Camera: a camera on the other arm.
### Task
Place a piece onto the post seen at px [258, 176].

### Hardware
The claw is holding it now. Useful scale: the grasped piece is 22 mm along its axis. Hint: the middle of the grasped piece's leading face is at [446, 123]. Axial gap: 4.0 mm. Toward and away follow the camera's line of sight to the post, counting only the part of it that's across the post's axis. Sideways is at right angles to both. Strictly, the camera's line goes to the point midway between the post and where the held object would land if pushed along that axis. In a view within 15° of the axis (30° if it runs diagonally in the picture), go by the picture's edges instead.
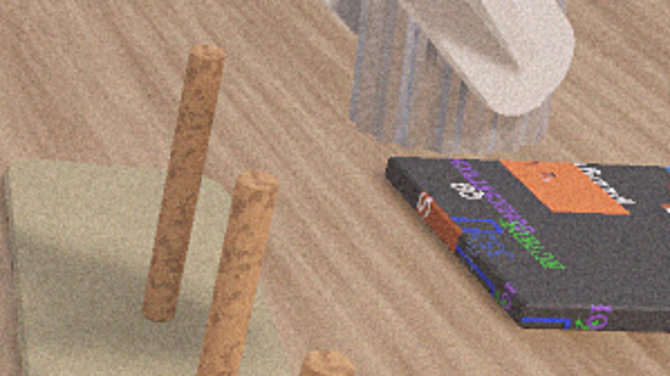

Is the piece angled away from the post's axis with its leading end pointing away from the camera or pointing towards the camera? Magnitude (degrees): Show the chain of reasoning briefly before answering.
If it were straight, the piece would be seen about 71° from end-on
It's seen about 71° from end-on
Its top leans 71 - 71 = 0°
Final answer: 0°

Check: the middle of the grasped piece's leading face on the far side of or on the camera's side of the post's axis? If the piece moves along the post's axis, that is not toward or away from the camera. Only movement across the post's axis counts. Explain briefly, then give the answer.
Leading end at [446, 123], post at [258, 176]
Gap along the axis ≈ 4.0 mm
Pushed straight on, it lands at [439, 148]
Its miss has a component of 61.2 px away from the camera
Scale that way ≈ 2.41 px/mm
Offset = 61.2 / 2.41 = 25.4 mm
Final answer: Far side

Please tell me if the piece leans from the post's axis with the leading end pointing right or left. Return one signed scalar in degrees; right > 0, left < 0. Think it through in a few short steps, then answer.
Leading end at [446, 123]
10 mm back along its center line: [454, 58]
If it were straight, that would be at [462, 59]
The difference has a component of 7.6 px left
At about 7.22 px/mm, that's 7.6 / 7.22 = 1.1 mm
Its top leans asin(1.1 / 10) = 6° that way, so its leading end points right
Final answer: 6

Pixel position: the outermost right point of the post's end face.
[275, 180]

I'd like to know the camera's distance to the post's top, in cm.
28.9 cm

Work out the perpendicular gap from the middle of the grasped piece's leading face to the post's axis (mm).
34.8 mm
